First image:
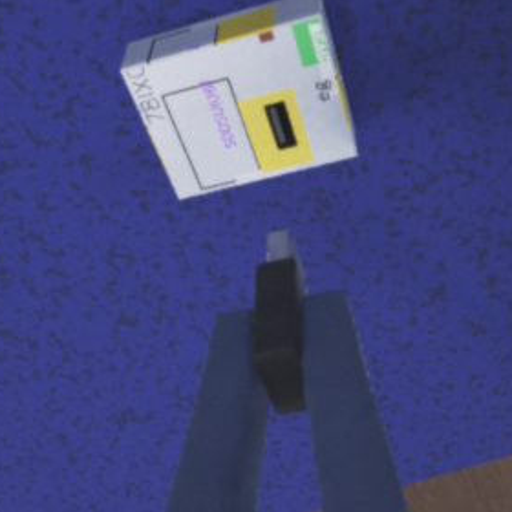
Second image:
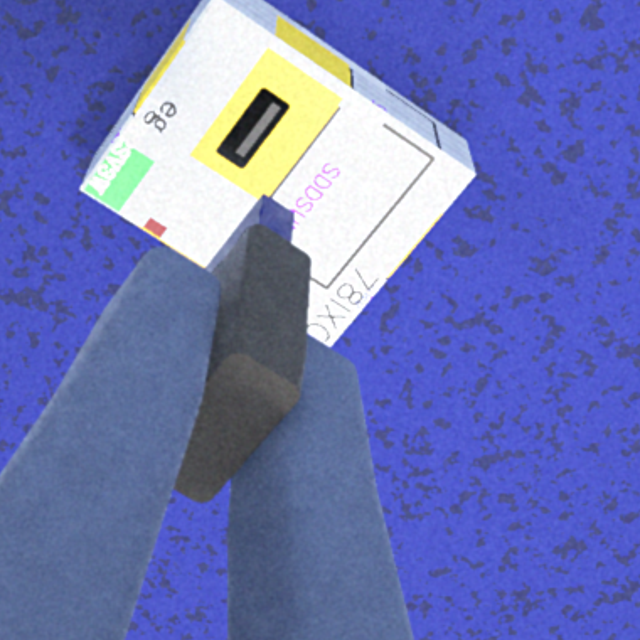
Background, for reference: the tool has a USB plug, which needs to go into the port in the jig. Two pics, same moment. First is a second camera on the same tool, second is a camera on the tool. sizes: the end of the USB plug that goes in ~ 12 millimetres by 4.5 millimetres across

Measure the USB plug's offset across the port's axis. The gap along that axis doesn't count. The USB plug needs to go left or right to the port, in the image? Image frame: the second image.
Left
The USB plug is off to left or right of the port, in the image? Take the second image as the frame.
Right
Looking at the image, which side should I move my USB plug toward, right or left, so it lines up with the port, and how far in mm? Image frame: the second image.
Left, 1.5 mm
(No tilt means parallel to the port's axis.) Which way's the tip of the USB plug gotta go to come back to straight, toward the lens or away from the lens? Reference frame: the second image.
Away
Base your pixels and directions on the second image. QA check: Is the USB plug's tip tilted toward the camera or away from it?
The tip is tilted 2° toward the camera.
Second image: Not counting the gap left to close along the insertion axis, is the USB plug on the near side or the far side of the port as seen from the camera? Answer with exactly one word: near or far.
near
